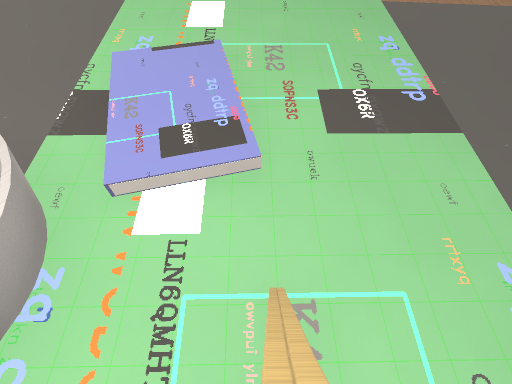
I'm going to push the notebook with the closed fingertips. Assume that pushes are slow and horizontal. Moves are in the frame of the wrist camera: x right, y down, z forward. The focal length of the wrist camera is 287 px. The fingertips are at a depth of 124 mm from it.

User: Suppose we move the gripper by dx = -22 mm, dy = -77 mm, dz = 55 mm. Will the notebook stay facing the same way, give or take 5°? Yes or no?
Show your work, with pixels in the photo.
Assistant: The push goes from [276, 292] to [235, 137].
In the photo, it goes mostly up.
The center of mass is at [176, 102].
The push's line passes right of the center of mass.
Pushing up, right of the center of mass, turns it counterclockwise.
Answer: No

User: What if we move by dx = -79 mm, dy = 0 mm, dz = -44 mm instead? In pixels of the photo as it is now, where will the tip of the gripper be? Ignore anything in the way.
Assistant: [4, 346]
